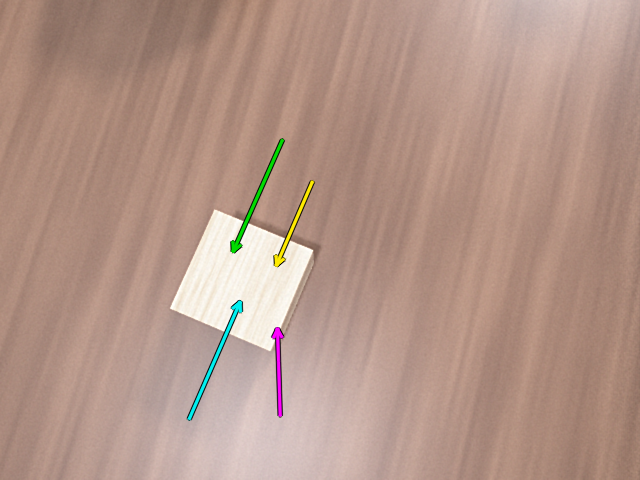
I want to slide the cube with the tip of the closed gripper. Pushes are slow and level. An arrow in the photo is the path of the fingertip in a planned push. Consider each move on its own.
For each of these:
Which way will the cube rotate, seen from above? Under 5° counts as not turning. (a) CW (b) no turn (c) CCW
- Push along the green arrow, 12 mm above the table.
c
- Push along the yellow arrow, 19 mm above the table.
a
